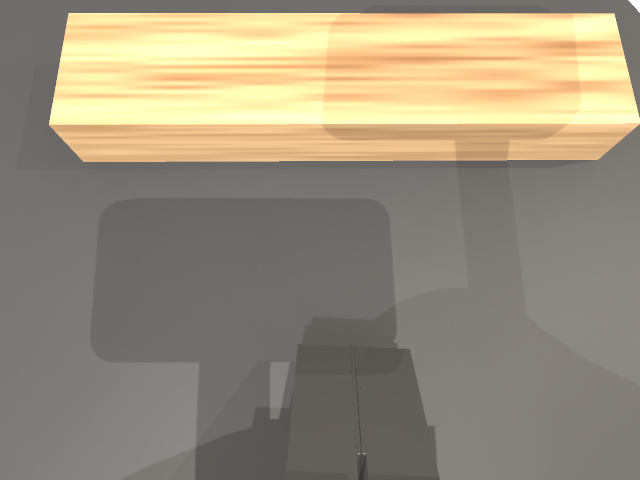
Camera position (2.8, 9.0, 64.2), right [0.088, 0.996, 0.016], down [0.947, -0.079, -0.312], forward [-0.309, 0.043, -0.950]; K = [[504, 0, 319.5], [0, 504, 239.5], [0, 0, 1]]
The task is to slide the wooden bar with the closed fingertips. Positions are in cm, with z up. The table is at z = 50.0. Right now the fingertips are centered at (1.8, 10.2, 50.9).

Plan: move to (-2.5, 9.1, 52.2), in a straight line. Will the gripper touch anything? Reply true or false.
false
